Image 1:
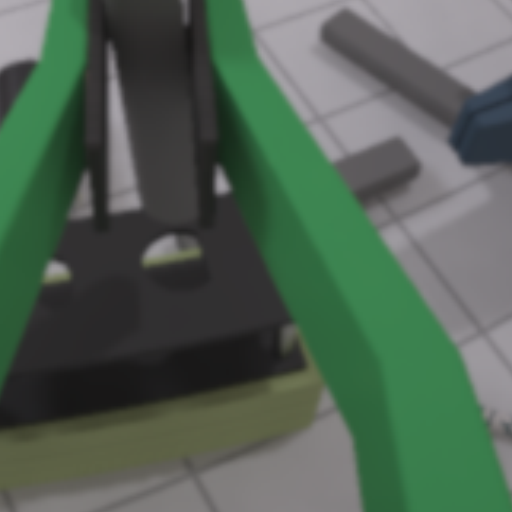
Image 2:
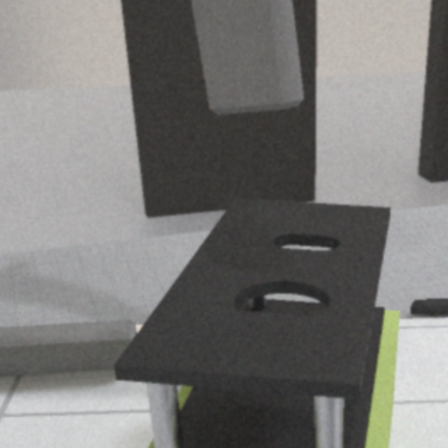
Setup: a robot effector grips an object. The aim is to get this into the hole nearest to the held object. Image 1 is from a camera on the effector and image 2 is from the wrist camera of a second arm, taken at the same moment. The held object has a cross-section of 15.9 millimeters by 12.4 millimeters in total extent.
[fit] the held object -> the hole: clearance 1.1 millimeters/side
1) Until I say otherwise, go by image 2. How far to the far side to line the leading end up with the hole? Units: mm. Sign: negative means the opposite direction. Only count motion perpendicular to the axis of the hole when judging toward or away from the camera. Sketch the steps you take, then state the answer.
Image 2: leading end at (257, 109), hole at (282, 300)
Image 1: leading end at (175, 192), hole at (180, 259)
Let g be the gap along the axis, d the offset away from image 2's camera, and s the offset to the right in image 2
s ≈ -3.5 mm
In image 2 it looks 32.1 mm out along the axis: 0.9 g + 0.43 d + 0.01 s = 32.1
In image 1 it looks -1.7 mm across the axis (right is positive): -0.89 d - 0.46 s = -1.7
Solving: g = 33.9 mm, d = 3.7 mm
So: -3.7
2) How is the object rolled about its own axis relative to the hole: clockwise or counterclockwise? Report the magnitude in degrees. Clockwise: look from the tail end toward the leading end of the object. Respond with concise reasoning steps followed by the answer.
Across its leading end, its midline runs from (221, 112) to (295, 106)
Matched to the hole, that would run from (218, 113) to (297, 105)
So it's rolled about 11° clockwise
So: Clockwise, 11°
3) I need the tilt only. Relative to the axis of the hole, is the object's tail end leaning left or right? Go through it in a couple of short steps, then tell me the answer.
Leading end at (257, 109)
10 mm back along its center line: (248, 44)
If it were straight, that would be at (255, 45)
The difference has a component of 7.4 px left
At about 6.19 px/mm, that's 7.4 / 6.19 = 1.2 mm
Its tail end leans asin(1.2 / 10) = 7° that way, so its leading end points right
So: Left
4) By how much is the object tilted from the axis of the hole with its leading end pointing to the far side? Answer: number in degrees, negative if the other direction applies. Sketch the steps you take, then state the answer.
If it were straight, the object would be seen about 78° from end-on
It's seen about 86° from end-on
Its tail end leans 86 - 78 = 8° to the far side, so its leading end points to the near side
So: -8
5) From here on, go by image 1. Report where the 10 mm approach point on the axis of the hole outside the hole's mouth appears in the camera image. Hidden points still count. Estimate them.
(181, 236)
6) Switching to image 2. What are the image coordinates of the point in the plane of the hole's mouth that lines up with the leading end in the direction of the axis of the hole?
(263, 292)
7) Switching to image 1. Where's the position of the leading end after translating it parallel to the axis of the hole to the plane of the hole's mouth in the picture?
(172, 276)
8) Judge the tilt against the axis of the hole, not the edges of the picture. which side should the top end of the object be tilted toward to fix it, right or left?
right
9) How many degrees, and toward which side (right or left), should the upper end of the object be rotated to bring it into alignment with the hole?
4° to the right
